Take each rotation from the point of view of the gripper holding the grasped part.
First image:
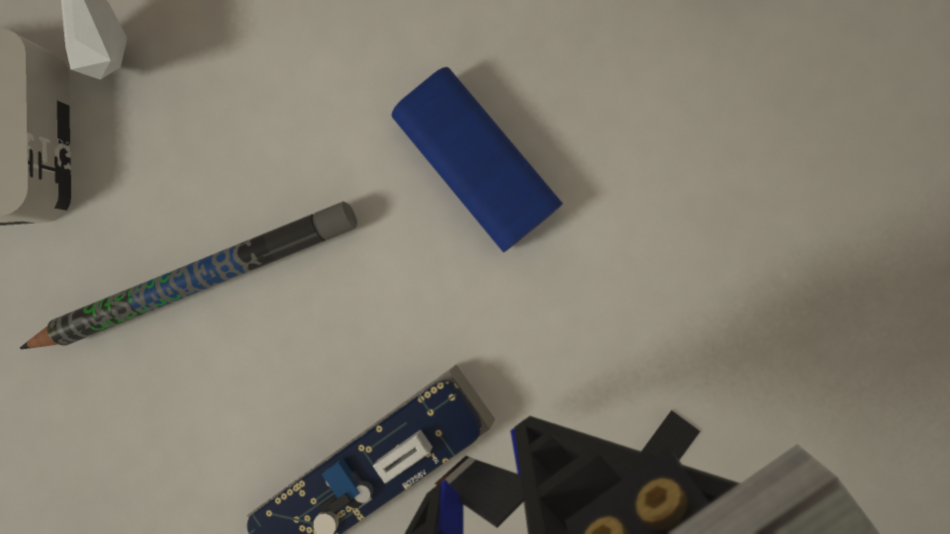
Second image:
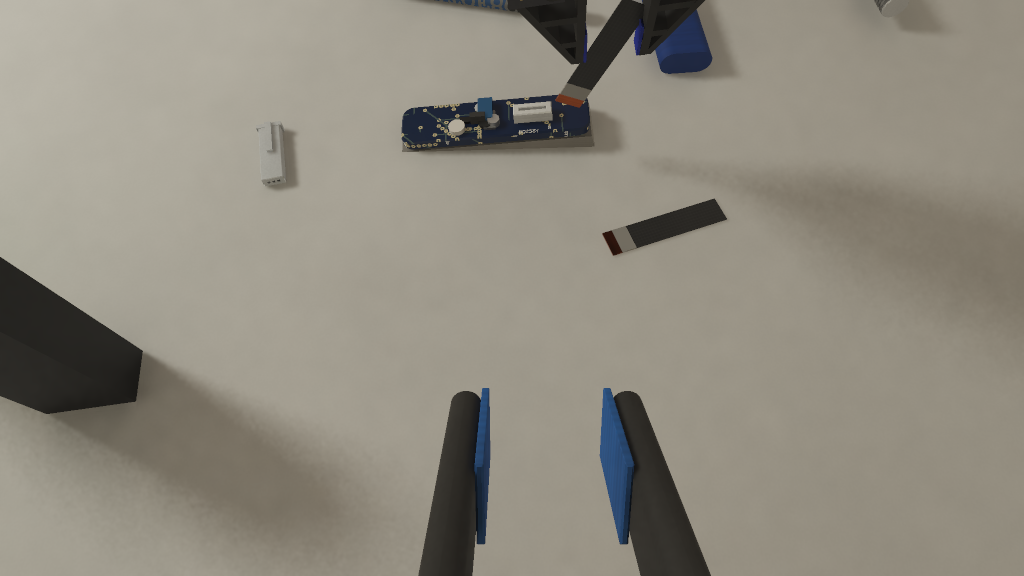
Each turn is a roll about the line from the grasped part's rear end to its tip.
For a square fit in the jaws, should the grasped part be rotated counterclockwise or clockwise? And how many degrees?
counterclockwise, 2.5°

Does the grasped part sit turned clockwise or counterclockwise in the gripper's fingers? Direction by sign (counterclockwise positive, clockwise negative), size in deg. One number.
-2.5
